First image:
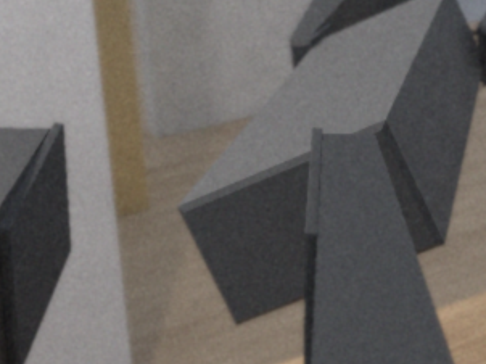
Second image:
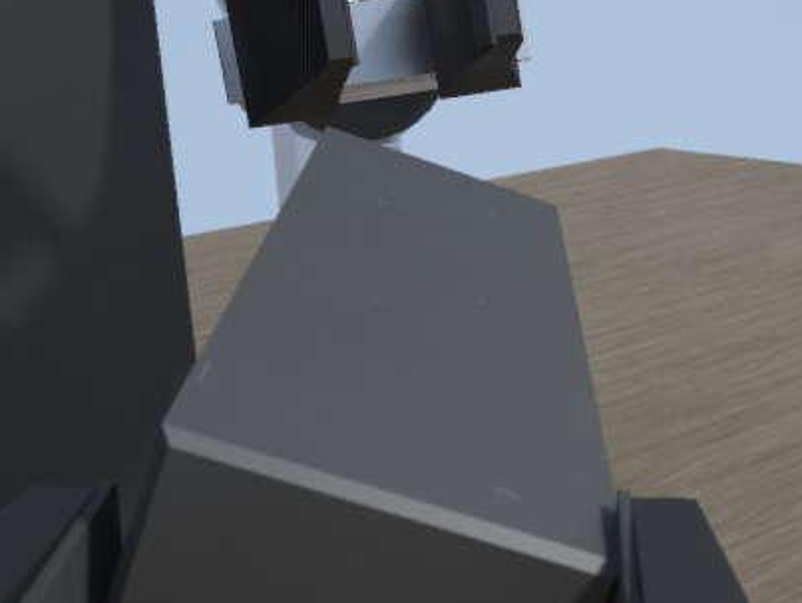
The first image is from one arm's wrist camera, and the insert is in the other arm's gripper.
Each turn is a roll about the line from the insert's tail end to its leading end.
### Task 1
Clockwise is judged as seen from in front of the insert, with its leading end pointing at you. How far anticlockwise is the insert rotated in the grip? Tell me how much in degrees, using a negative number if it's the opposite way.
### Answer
19
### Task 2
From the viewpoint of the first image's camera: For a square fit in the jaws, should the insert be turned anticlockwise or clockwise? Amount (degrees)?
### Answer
clockwise, 19 deg
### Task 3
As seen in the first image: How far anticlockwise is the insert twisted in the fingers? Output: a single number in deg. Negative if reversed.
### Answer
19
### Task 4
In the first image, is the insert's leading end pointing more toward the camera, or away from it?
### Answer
toward
